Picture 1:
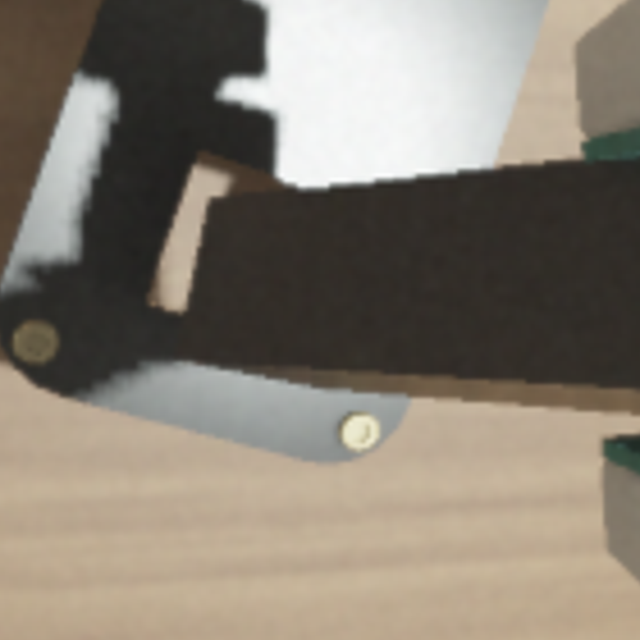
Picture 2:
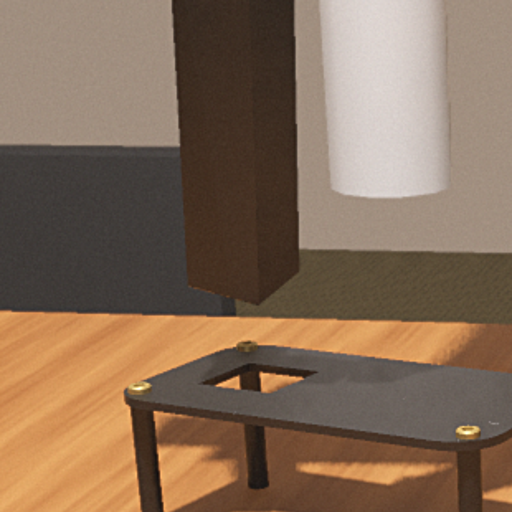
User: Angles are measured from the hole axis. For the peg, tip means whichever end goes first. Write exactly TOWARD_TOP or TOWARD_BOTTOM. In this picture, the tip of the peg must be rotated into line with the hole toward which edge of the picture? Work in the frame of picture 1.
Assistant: TOWARD_TOP
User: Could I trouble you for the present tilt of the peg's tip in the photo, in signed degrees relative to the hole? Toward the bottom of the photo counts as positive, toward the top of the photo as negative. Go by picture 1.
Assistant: +6°
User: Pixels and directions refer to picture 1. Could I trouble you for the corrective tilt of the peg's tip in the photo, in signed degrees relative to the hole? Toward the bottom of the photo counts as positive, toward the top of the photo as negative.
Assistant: -6°
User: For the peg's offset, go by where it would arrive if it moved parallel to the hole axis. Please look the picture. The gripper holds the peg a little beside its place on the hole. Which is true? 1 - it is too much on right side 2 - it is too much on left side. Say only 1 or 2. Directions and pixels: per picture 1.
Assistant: 2
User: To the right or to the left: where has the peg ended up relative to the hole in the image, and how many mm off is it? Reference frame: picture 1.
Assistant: To the left, 3 mm
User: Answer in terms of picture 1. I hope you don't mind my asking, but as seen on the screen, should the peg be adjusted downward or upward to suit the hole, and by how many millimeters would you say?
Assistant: Upward, 3 mm
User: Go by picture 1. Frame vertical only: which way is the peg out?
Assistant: Toward the bottom
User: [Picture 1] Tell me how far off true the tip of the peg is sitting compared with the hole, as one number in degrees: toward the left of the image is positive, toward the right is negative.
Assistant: 14°
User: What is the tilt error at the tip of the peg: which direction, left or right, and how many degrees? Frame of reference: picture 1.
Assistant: Left, 14°
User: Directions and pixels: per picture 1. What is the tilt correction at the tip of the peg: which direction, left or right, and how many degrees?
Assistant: Right, 14°
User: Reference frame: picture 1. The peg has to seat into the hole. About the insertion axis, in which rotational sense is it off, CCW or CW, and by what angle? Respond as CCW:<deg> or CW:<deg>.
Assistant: CCW:4
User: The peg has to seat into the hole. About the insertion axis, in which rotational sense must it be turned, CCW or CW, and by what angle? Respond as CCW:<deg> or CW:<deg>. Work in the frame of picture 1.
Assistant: CW:4
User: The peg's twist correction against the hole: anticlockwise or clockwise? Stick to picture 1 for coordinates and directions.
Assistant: The twist correction is clockwise.
